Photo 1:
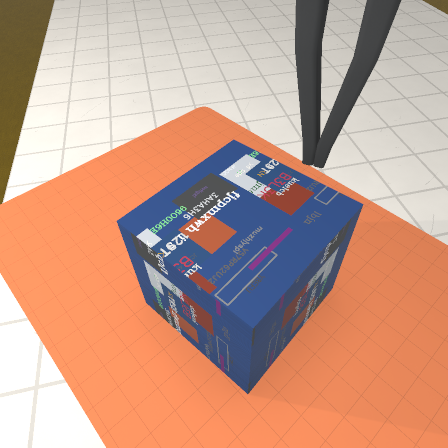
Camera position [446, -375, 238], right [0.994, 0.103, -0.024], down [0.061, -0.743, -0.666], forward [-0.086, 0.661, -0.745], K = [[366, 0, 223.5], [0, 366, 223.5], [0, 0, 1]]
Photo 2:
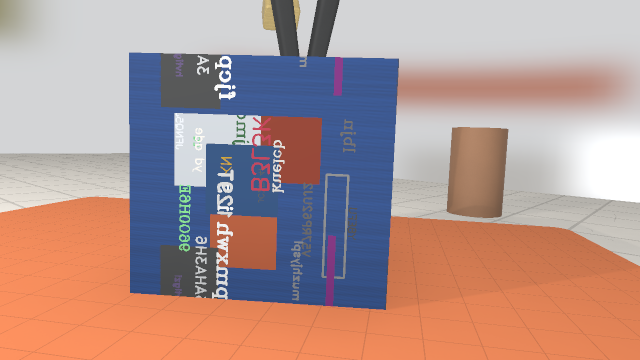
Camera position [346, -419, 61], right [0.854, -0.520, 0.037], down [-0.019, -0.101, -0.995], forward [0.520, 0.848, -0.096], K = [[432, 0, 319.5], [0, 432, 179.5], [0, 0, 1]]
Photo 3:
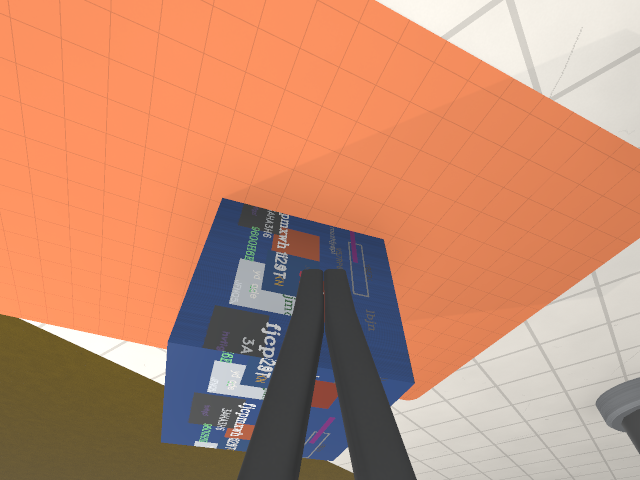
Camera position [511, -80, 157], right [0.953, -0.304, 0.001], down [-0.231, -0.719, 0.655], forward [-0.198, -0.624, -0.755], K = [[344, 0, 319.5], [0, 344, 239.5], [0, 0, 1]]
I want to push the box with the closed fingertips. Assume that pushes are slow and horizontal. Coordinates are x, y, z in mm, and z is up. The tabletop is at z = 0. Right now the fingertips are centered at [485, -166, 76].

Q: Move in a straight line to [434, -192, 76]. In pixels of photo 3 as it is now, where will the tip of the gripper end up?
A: [227, 346]

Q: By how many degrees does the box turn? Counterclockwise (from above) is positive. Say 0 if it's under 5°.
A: 20

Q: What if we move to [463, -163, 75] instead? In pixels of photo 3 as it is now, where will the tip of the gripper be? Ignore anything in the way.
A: [263, 286]

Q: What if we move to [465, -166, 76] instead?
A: [271, 294]

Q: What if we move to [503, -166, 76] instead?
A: [374, 272]

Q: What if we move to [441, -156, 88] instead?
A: [189, 316]
